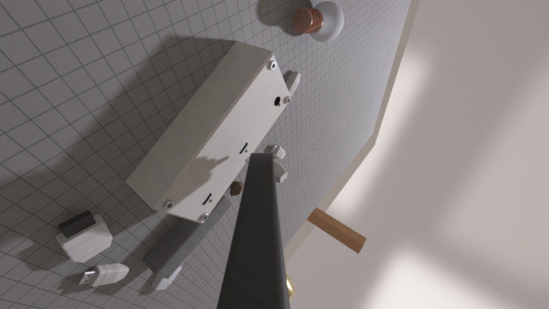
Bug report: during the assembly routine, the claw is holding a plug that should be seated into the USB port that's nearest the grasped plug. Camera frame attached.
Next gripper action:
Twist the plug 29° counterclockwise, as seen from its back end. Move the plug 3.6 mm toward the top of the picture and 0.9 mm to the far side. Then push it straight in.

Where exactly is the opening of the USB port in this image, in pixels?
(243,148)

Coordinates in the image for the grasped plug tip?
(248,157)

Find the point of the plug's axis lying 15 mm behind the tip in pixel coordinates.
(266,167)

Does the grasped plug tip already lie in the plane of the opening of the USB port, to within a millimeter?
no

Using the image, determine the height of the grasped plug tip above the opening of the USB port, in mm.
8.2 mm

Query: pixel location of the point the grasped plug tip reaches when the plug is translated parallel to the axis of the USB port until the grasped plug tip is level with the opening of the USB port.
(240,152)
